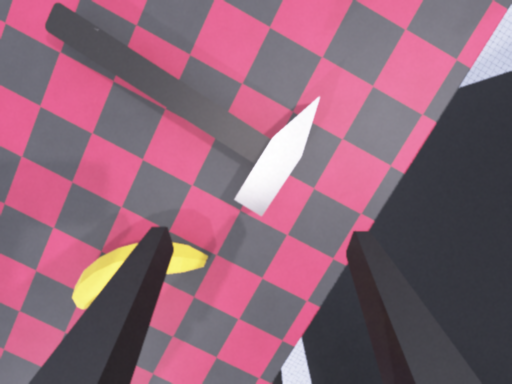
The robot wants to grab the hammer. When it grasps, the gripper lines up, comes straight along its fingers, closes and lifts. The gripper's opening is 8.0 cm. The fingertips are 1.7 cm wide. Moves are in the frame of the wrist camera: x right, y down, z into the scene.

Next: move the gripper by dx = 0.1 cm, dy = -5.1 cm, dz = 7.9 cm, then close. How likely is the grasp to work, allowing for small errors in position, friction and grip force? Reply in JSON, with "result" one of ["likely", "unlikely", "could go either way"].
{"result": "could go either way"}

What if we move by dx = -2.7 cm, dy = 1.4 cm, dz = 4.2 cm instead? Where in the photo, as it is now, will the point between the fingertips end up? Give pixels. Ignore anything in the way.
[215, 249]

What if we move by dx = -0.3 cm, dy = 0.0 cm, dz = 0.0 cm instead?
[253, 239]

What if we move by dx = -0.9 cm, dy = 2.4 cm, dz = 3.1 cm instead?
[242, 271]

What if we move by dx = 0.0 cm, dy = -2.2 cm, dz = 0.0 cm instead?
[259, 189]

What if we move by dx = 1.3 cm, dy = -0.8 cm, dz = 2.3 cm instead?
[282, 216]

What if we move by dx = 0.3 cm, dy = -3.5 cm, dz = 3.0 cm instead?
[264, 167]

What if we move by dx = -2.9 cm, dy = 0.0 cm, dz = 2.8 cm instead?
[208, 229]

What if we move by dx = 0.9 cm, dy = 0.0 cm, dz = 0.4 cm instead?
[278, 237]
